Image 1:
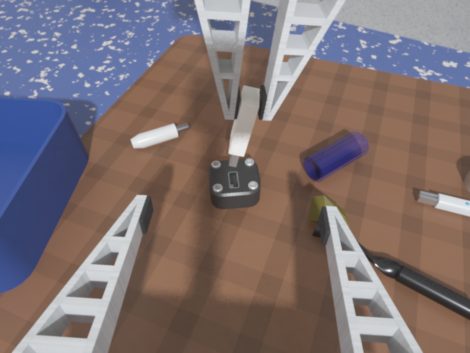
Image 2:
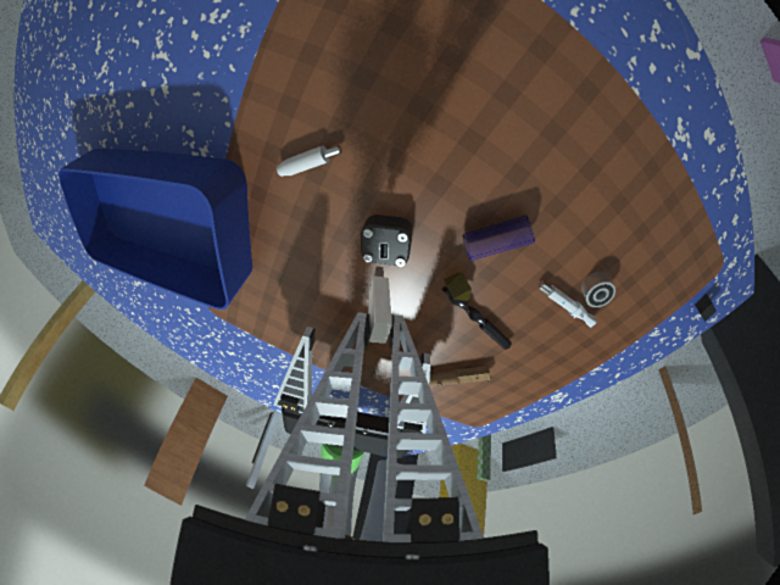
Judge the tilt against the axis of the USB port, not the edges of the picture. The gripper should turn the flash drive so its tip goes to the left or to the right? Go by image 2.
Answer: So the tip goes to the right.
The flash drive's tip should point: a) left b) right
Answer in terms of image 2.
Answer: b
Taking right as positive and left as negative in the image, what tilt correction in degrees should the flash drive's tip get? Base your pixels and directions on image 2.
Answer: 12°
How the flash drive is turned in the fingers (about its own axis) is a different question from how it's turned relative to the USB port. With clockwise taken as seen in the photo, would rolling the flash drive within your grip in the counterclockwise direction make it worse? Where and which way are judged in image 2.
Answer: No
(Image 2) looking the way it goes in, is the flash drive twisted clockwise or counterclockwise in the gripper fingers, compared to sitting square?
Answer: clockwise
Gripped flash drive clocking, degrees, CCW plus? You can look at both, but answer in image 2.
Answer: -10°
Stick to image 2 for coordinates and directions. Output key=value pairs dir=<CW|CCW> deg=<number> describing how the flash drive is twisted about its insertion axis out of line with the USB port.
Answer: dir=CW deg=10
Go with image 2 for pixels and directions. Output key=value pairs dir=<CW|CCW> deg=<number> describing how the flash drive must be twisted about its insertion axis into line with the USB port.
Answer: dir=CCW deg=10
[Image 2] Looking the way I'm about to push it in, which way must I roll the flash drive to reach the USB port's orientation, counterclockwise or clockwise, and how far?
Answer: Counterclockwise, 10°.
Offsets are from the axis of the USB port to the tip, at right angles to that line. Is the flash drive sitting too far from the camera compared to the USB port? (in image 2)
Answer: Yes
